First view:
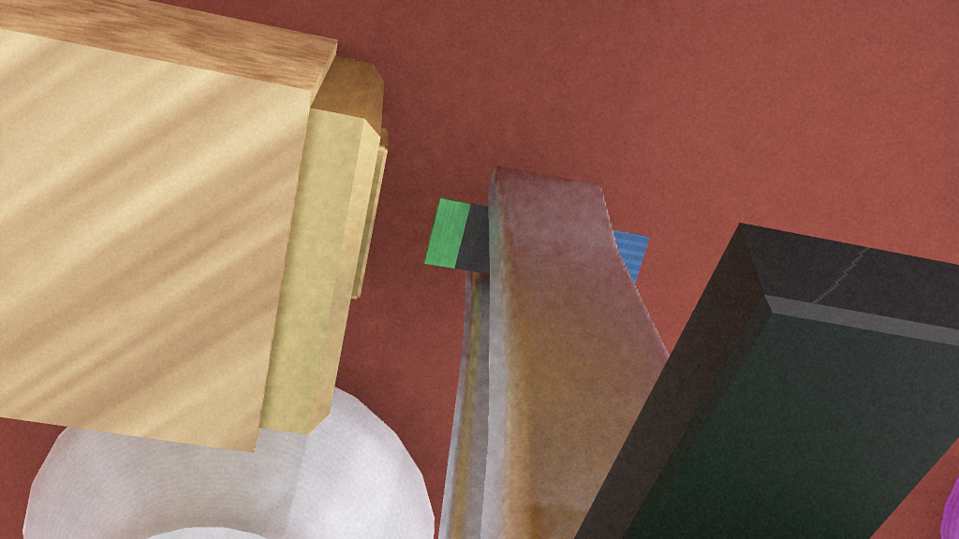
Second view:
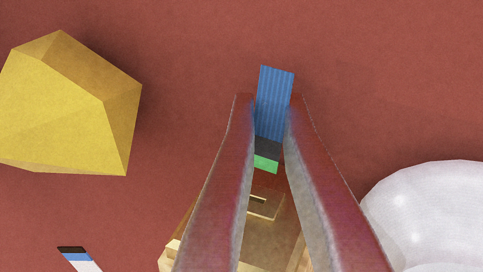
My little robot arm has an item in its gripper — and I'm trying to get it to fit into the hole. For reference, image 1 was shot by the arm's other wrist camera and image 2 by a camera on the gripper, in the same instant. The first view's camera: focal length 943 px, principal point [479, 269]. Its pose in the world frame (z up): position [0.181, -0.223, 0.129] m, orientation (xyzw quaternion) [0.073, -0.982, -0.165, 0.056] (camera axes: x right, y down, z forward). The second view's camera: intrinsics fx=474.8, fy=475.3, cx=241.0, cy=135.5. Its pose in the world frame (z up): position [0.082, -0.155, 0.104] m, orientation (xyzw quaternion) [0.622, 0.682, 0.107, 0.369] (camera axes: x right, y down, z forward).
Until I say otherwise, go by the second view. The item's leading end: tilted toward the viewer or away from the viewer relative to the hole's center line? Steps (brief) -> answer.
If it were straight, the item would be seen about 46° from end-on
It's seen about 55° from end-on
Its back end leans 55 - 46 = 9° away from the viewer, so its leading end points toward the viewer
Answer: toward
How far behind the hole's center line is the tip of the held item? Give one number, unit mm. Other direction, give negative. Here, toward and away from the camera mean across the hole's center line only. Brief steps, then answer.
The second view: leading end at [261, 168], hole at [248, 196]
The first view: leading end at [432, 230], hole at [374, 213]
Let g be the gap along the axis, d the offset away from the second view's camera, and s the offset to the right in the second view
s ≈ 3.5 mm
In the second view it looks 7.6 mm out along the axis: 0.67 g + 0.74 d - 0.01 s = 7.6
In the first view it looks 7.4 mm out along the axis: 1.0 g - 0.03 d - 0.02 s = 7.4
Solving: g = 7.6 mm, d = 3.5 mm
Answer: 3.5
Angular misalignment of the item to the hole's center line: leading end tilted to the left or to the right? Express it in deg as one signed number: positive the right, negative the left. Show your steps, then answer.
Leading end at [261, 168]
20 mm back along its center line: [272, 104]
If it were straight, that would be at [264, 110]
The difference has a component of 8.0 px to the right
At about 4.02 px/mm, that's 8.0 / 4.02 = 2.0 mm
Its back end leans asin(2.0 / 20) = 6° that way, so its leading end points to the left
Answer: -6
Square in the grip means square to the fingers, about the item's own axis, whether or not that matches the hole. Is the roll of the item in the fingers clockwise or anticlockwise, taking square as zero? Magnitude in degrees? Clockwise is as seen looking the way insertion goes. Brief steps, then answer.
Across its leading end, its midline runs from [247, 163] to [276, 173]
Square in the fingers, that would run from [246, 167] to [277, 170]
So it's rolled about 24° clockwise
Answer: 24° clockwise
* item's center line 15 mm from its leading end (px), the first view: [541, 249]
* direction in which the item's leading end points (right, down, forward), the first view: [-0.93, -0.15, -0.33]
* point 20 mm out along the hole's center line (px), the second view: [249, 142]
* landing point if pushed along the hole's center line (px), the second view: [261, 187]
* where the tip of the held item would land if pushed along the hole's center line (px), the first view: [372, 219]
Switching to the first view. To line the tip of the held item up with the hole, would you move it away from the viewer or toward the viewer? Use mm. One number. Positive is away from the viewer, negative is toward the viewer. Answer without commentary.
-4.9
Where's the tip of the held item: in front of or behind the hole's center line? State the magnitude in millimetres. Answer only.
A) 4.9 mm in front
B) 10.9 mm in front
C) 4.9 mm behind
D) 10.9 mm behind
C
